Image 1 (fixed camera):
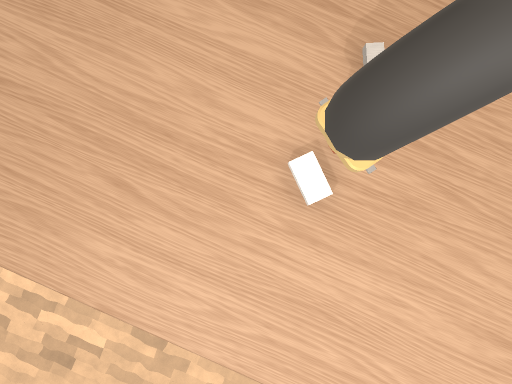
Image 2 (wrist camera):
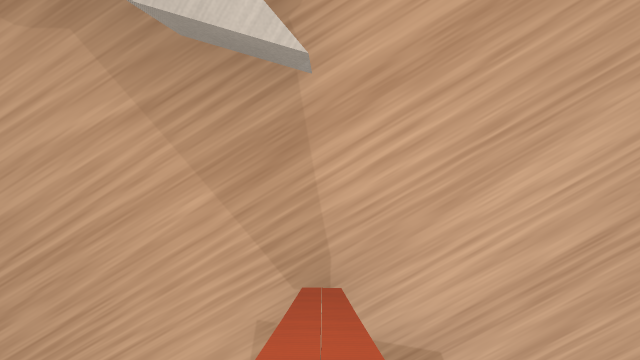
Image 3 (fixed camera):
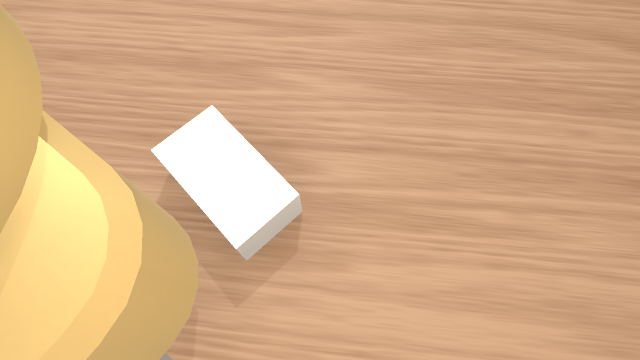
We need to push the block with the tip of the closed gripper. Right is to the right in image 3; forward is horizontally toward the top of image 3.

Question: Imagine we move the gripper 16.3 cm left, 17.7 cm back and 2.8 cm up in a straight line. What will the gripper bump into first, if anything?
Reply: Nothing
